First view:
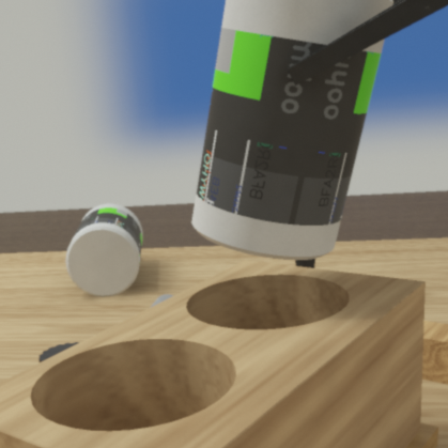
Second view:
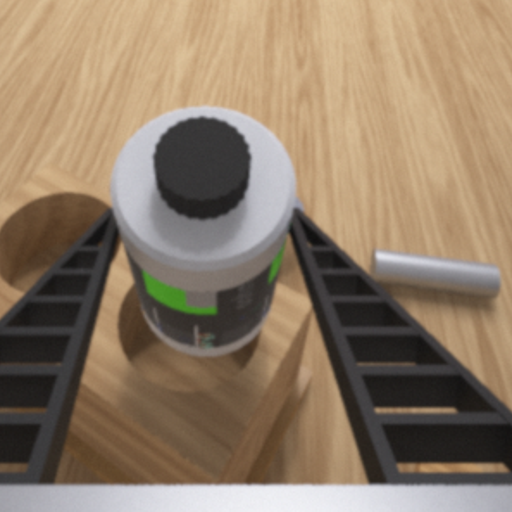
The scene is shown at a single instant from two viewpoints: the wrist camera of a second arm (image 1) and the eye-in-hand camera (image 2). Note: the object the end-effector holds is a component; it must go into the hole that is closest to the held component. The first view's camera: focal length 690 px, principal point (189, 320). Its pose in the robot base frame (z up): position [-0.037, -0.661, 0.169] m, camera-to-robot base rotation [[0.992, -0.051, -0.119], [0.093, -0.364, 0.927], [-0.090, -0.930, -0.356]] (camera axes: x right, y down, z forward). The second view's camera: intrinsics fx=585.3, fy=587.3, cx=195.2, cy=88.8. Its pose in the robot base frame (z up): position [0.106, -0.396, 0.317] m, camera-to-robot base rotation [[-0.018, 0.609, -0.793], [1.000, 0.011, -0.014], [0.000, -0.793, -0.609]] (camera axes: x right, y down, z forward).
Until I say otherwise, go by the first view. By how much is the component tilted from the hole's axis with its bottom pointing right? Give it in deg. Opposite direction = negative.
-14
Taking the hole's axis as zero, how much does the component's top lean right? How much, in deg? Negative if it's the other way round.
14
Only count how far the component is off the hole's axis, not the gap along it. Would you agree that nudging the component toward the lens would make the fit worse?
No
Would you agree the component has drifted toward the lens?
No
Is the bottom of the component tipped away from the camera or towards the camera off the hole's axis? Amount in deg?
1° away
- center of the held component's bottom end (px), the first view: (261, 237)
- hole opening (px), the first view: (266, 299)
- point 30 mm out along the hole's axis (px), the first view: (262, 224)
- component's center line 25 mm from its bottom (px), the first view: (274, 173)
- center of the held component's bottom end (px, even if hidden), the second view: (206, 286)
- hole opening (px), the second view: (189, 318)
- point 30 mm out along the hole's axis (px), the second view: (188, 278)
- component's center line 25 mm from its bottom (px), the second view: (205, 263)
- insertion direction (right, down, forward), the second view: [0.00, 0.79, 0.61]
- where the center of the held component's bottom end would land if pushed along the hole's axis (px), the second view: (205, 317)
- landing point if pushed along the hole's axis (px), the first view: (265, 293)
